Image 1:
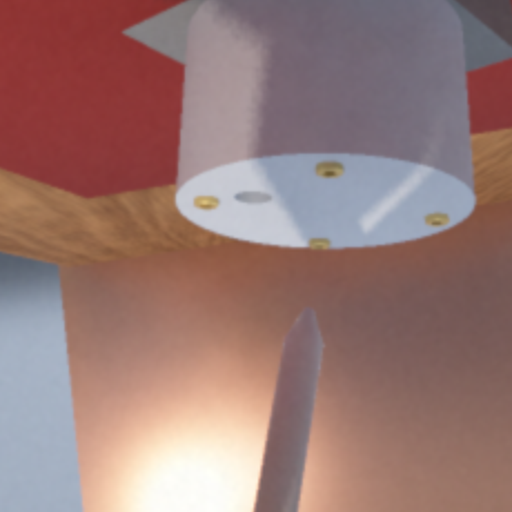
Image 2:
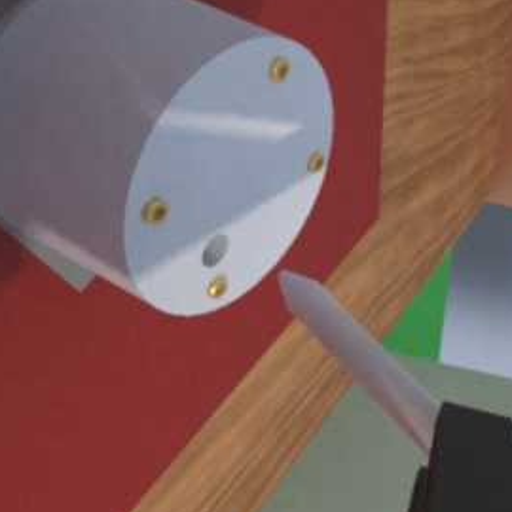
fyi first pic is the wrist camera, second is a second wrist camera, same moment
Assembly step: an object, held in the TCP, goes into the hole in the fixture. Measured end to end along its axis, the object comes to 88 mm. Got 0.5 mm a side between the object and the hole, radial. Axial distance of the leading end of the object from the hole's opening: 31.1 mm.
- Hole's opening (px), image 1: (253, 197)
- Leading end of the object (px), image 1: (309, 309)
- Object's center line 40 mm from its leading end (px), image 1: (277, 498)
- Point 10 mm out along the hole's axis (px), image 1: (251, 236)
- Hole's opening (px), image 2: (215, 250)
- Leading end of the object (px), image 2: (282, 274)
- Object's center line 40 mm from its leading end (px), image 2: (398, 394)
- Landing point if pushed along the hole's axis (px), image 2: (175, 218)
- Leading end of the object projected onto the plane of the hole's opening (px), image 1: (310, 177)
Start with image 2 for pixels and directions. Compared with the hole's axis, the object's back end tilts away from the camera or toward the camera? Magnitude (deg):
Toward, 7 degrees
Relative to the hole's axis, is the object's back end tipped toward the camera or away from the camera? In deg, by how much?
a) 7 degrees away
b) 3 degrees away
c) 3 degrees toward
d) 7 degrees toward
d
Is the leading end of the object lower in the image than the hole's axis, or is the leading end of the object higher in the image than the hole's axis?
Higher
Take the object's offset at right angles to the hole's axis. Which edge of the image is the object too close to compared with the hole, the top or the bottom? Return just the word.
top
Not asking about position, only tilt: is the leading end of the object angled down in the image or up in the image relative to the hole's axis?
Up
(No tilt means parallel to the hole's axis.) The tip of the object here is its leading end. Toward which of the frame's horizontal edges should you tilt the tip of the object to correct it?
Toward the bottom edge
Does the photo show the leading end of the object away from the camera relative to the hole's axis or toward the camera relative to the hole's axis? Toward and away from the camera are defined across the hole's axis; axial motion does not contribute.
Toward
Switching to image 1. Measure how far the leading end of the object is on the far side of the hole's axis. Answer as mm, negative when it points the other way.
-15.8
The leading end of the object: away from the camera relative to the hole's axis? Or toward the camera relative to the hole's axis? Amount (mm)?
Toward, 15.8 mm
